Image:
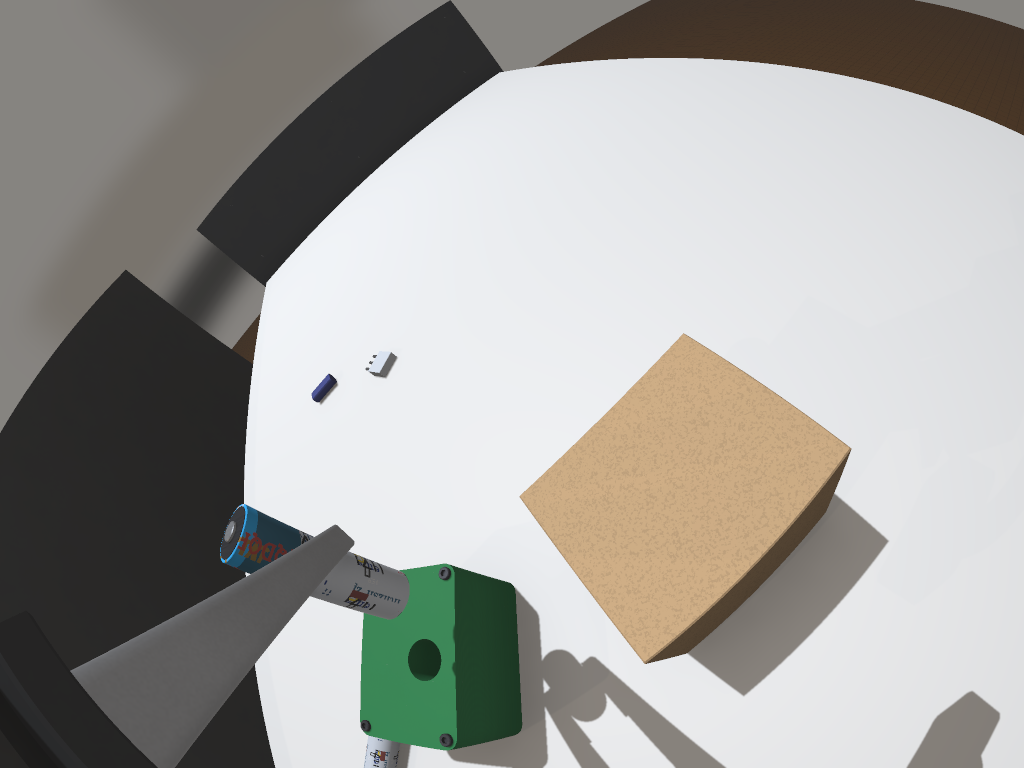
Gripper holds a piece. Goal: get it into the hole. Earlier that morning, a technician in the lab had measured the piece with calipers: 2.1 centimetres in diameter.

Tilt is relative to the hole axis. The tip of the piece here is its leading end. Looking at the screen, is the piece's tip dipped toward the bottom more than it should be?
Yes
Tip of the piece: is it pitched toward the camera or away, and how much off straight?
Toward, 5°
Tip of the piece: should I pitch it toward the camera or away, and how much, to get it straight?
Away, 5°
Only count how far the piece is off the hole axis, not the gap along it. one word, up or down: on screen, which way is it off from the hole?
up
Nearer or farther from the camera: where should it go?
farther
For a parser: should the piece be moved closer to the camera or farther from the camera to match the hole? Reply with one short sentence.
It should be moved farther from the camera.
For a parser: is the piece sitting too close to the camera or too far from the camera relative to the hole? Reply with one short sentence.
It is too close to the camera.
